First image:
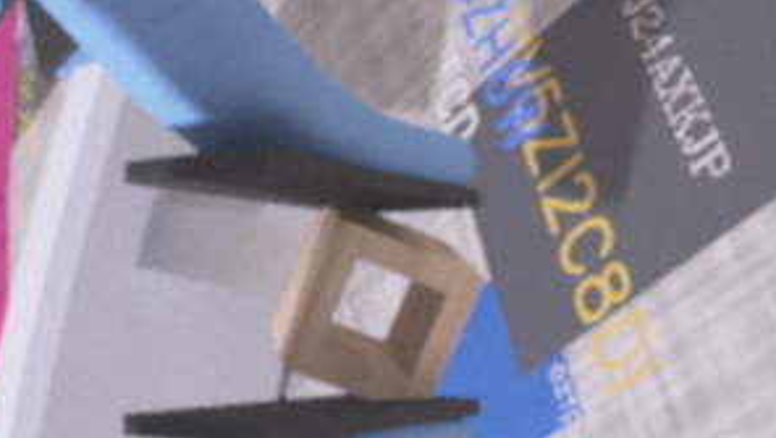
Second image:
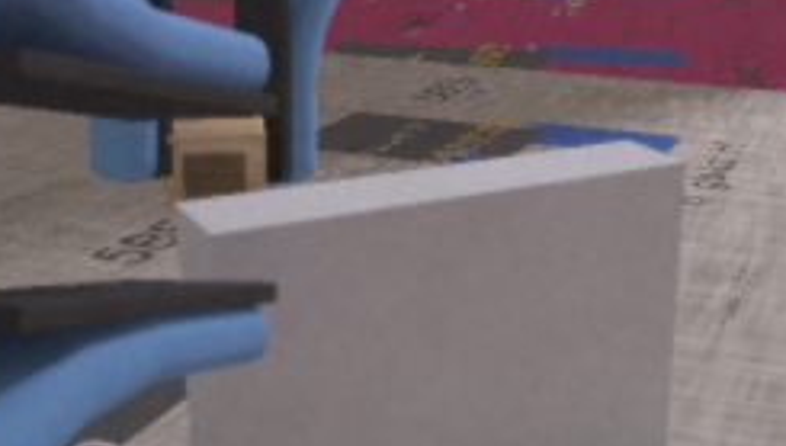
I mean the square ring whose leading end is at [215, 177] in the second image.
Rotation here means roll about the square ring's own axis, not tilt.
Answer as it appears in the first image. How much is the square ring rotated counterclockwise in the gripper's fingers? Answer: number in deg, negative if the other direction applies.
-20
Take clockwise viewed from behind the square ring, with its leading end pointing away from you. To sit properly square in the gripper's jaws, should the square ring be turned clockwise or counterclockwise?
Counterclockwise
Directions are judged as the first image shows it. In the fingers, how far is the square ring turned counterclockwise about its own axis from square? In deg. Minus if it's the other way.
-20
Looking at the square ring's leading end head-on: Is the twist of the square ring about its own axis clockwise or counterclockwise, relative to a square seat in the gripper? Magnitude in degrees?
Counterclockwise, 20 degrees
